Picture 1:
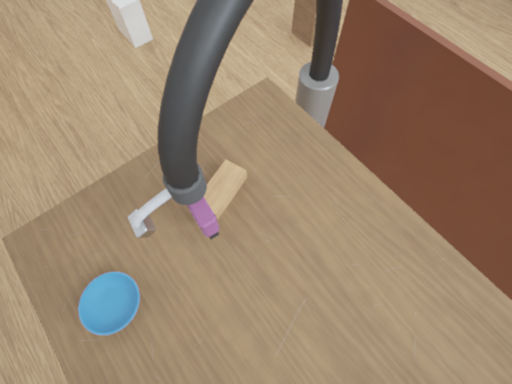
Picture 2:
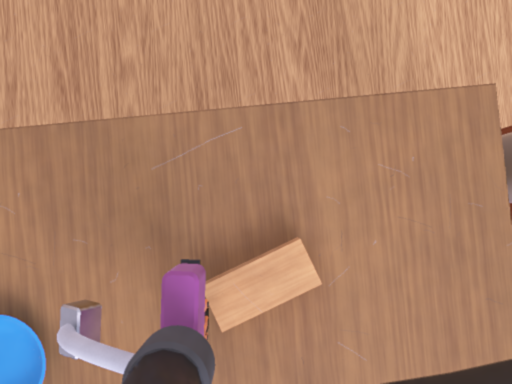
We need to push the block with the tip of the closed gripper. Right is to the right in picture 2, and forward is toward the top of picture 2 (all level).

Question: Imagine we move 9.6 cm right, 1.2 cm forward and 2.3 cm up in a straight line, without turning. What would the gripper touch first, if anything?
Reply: The block
